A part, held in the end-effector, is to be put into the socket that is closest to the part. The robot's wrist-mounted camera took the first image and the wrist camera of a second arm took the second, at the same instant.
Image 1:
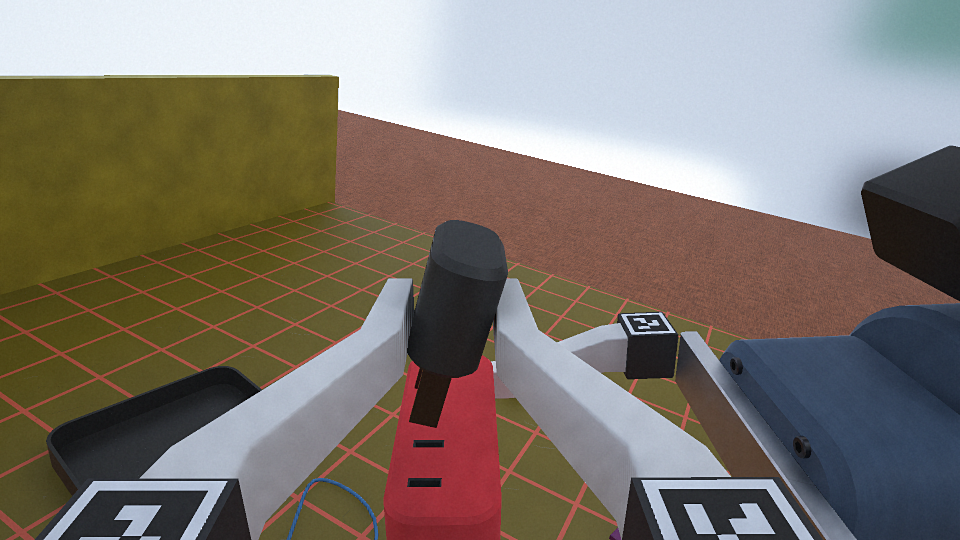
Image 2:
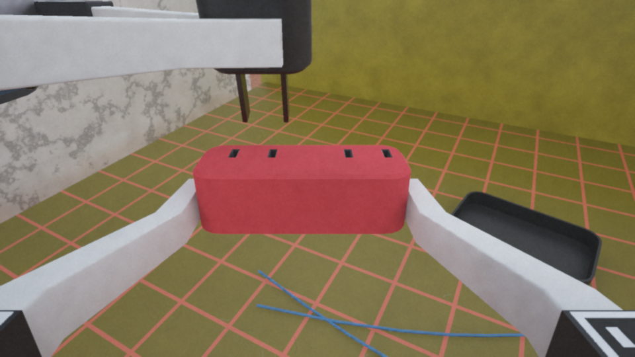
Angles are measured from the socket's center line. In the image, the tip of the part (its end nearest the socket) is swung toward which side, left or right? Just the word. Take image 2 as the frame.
right
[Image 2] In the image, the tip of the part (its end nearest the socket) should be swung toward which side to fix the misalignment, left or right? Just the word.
left
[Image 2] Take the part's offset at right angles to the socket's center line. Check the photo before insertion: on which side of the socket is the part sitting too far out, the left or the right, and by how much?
The right, 5.1 mm
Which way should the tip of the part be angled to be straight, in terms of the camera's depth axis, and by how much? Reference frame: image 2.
Toward the camera, 15°
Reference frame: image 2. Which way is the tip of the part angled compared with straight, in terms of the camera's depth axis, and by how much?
Away from the camera, 15°
